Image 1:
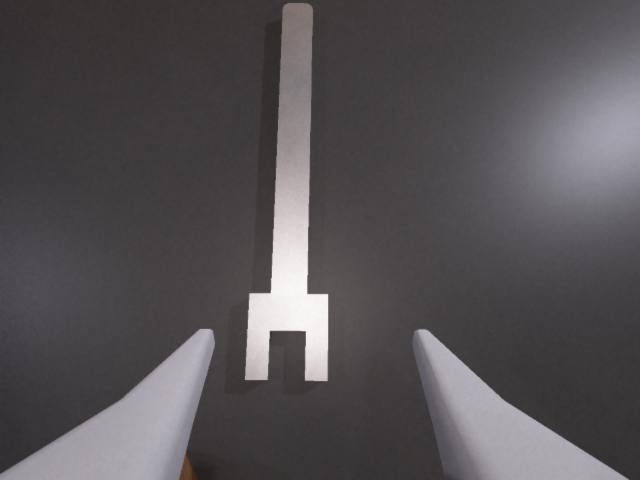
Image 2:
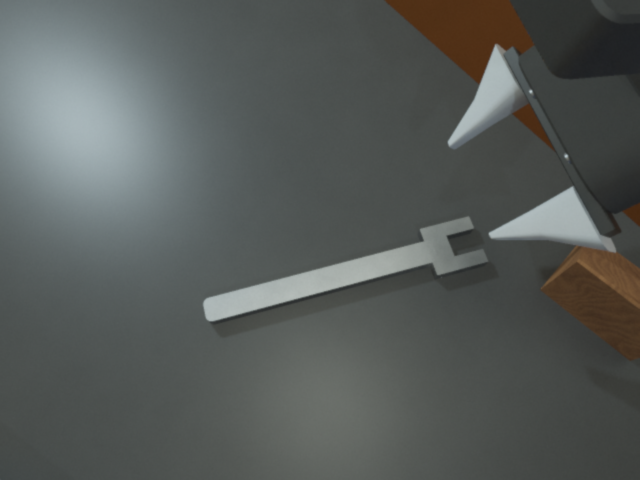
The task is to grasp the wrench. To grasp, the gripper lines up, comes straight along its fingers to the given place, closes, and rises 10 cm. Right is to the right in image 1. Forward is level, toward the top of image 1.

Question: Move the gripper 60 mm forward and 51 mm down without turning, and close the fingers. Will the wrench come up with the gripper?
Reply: Yes.
